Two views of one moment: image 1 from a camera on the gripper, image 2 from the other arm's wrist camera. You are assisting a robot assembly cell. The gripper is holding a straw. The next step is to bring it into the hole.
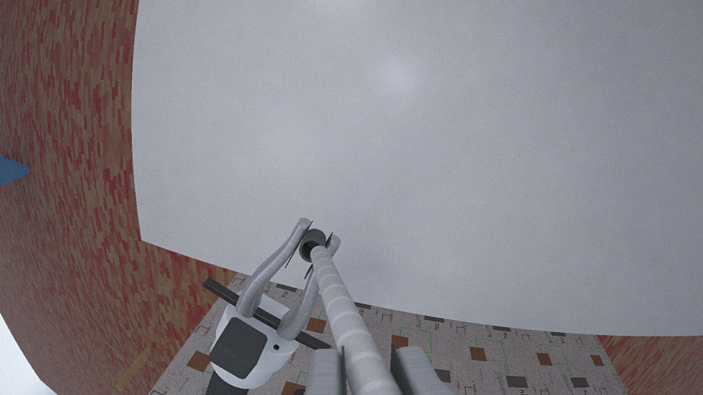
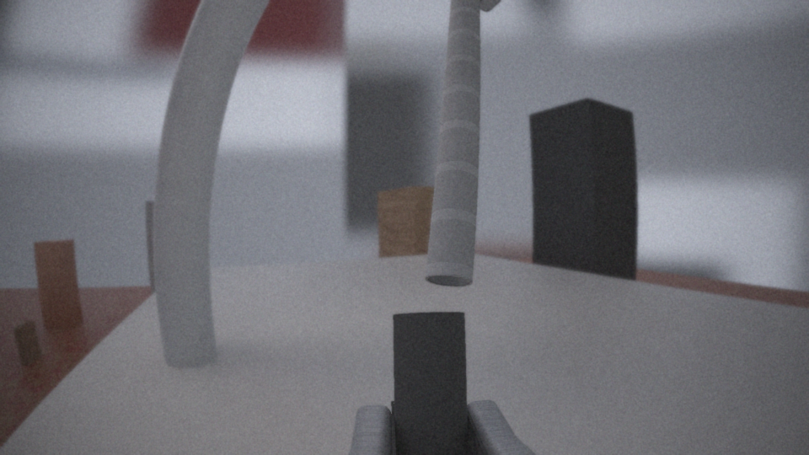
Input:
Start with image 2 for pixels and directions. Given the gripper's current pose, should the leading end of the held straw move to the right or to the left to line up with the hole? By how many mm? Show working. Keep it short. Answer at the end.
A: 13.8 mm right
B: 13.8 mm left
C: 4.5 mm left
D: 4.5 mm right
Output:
Tip at (448, 281), hole at (428, 314)
Gap along the axis ≈ 7.4 mm
Pushed straight in, it lands at (449, 314)
Its miss has a component of 21.0 px to the right
Scale that way ≈ 4.62 px/mm
Offset = 21.0 / 4.62 = 4.5 mm
Final answer: C
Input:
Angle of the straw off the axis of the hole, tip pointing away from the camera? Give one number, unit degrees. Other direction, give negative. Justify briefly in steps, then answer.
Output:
Tip at (448, 281)
50 mm back along its center line: (461, 104)
If it were straight, that would be at (438, 94)
The difference has a component of 9.1 px further from the camera
At about 2.09 px/mm, that's 9.1 / 2.09 = 4.4 mm
Its back end leans asin(4.4 / 50) = 5° that way, so its tip points nearer to the camera
Final answer: -5
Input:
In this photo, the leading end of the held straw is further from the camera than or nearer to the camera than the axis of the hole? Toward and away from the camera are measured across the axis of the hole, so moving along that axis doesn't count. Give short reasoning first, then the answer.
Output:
Image 2: tip at (448, 281), hole at (428, 314)
Image 1: tip at (319, 254), hole at (311, 250)
Let g be the gap along the axis, d the offset away from image 2's camera, and s the offset to the right in image 2
s ≈ 4.6 mm
In image 2 it looks 7.2 mm out along the axis: 1.0 g - 0.06 d = 7.2
In image 1 it looks 0.9 mm out along the axis: 0.26 g - 0.91 d + 0.33 s = 0.9
Solving: g = 7.4 mm, d = 2.8 mm
Final answer: Further
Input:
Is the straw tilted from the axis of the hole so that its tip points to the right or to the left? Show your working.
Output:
Tip at (448, 281)
50 mm back along its center line: (461, 104)
If it were straight, that would be at (438, 94)
The difference has a component of 23.3 px to the right
At about 3.63 px/mm, that's 23.3 / 3.63 = 6.4 mm
Its back end leans asin(6.4 / 50) = 7° that way, so its tip points to the left
Final answer: Left
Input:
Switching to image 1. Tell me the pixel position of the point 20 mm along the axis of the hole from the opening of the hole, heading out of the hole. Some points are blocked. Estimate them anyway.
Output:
(308, 259)
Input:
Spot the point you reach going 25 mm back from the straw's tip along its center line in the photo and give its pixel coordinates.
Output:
(324, 267)
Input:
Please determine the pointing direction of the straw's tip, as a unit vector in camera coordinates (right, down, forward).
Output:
[-0.20, -0.10, 0.98]
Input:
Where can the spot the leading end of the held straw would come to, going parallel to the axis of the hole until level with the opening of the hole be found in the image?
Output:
(320, 251)
